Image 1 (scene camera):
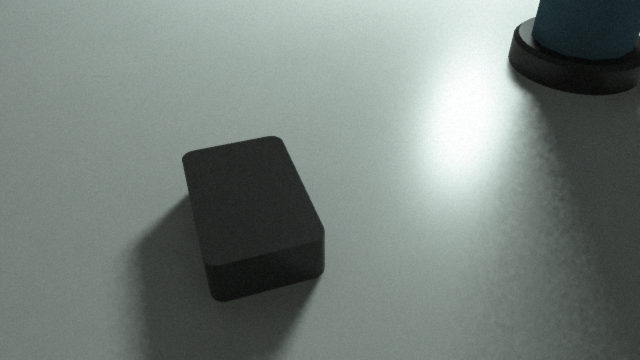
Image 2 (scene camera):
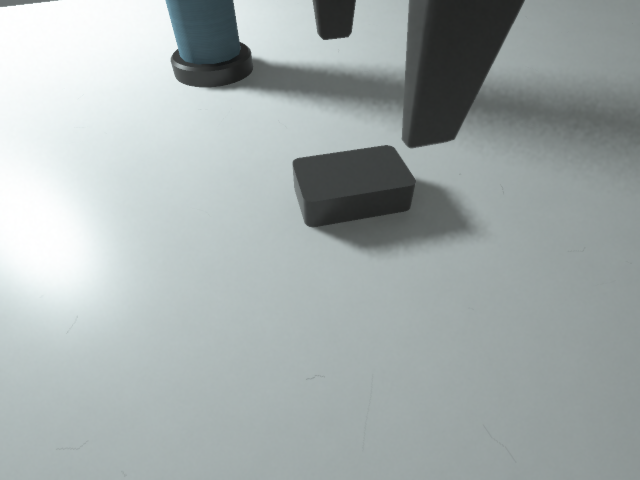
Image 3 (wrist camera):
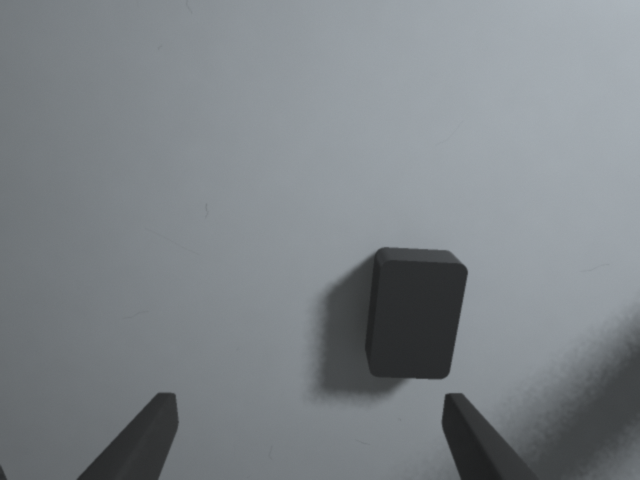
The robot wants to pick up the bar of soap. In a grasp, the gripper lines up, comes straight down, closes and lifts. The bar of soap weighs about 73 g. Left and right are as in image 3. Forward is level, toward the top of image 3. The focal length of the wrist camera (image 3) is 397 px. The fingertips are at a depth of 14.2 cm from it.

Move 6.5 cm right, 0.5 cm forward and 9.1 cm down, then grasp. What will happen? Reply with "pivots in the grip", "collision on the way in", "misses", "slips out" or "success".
misses

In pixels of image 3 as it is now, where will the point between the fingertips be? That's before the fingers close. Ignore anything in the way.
(425, 289)

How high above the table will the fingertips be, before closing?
2.7 cm

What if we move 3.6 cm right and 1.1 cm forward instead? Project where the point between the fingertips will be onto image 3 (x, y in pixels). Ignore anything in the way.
(413, 382)

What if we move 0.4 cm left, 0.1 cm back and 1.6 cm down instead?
(301, 383)

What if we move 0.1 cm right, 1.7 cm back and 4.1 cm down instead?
(314, 375)

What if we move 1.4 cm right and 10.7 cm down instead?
(335, 286)

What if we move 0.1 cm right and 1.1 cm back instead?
(315, 432)

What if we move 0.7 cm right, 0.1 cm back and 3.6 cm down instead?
(326, 352)

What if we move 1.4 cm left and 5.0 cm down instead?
(282, 335)

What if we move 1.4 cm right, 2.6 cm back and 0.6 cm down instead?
(347, 452)
